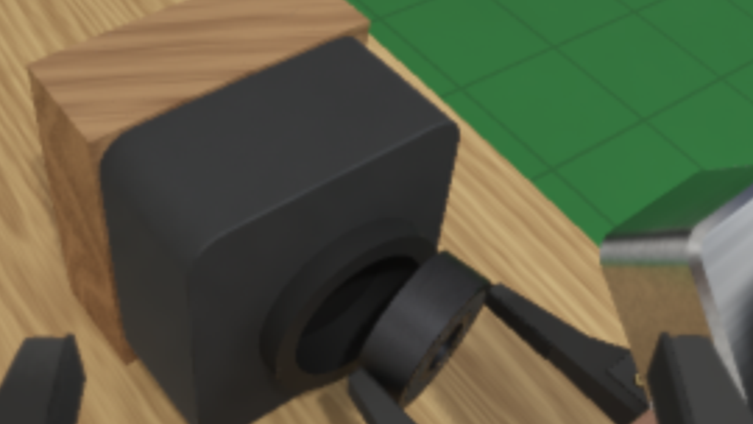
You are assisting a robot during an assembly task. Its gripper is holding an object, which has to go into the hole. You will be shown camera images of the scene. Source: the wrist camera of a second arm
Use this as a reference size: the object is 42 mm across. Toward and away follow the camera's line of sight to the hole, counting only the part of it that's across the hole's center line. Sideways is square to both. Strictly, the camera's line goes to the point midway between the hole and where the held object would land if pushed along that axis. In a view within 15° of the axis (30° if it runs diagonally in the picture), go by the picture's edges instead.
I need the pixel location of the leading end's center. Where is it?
(401, 315)
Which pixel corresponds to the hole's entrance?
(359, 316)
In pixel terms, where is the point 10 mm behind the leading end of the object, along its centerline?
(432, 337)
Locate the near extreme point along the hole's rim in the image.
(333, 290)
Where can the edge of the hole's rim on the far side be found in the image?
(382, 338)
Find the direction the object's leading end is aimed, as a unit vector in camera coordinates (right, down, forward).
[-0.78, -0.55, 0.29]
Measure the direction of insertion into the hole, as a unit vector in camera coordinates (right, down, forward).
[-0.61, -0.61, 0.50]
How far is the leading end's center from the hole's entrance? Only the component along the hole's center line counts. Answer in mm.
8.0 mm
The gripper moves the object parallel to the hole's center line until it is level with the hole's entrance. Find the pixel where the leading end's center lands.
(382, 296)
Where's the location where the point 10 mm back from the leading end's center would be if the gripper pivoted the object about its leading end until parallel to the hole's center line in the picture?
(426, 340)
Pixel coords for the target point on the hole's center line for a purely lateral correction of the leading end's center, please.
(378, 336)
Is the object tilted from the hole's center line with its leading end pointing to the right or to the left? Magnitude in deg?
10° left
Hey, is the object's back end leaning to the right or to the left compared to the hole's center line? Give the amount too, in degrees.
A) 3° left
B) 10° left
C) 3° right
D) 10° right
D
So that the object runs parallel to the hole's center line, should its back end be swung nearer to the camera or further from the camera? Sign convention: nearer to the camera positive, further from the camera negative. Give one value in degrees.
13
